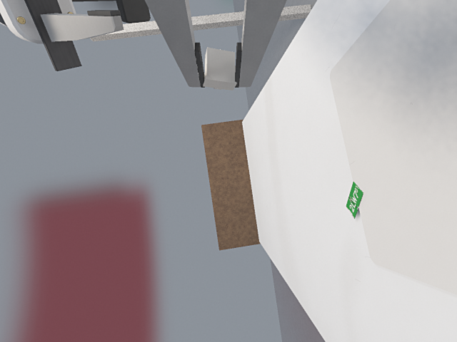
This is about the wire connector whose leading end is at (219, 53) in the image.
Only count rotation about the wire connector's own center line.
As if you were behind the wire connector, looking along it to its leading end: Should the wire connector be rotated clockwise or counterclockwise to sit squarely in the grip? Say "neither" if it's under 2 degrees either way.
counterclockwise
